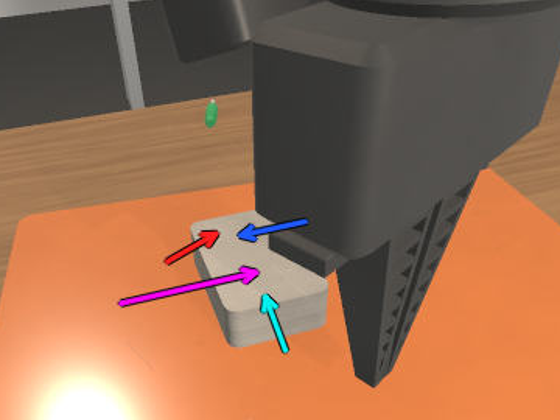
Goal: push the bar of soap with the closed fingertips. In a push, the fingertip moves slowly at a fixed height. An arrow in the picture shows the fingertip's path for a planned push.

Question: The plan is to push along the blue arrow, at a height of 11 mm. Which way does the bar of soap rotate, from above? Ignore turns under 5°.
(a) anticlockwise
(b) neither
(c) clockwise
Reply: a
